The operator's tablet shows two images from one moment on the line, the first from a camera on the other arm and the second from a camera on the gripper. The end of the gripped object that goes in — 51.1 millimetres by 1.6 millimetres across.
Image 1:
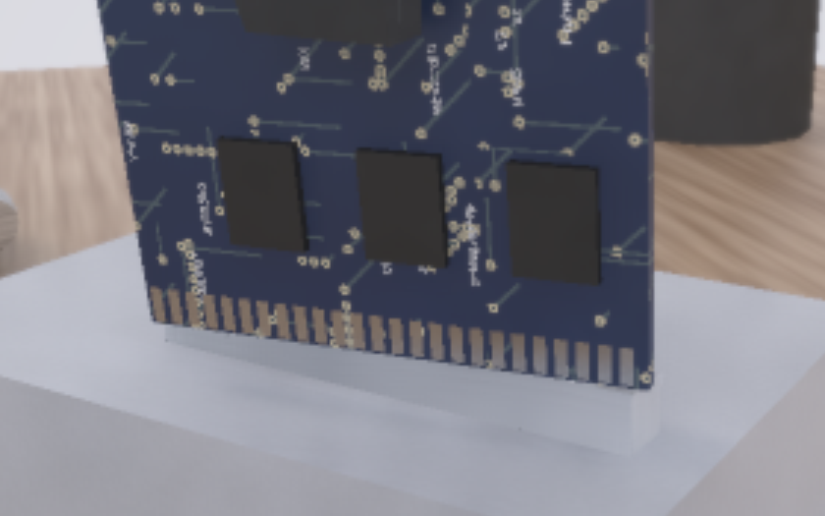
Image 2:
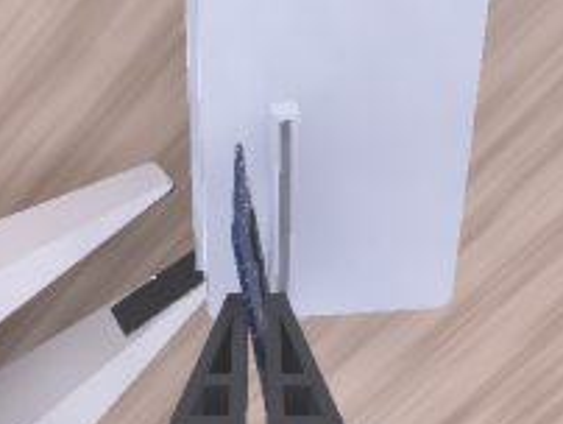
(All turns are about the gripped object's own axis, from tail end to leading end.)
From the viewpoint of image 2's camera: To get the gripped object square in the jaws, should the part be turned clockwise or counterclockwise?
clockwise
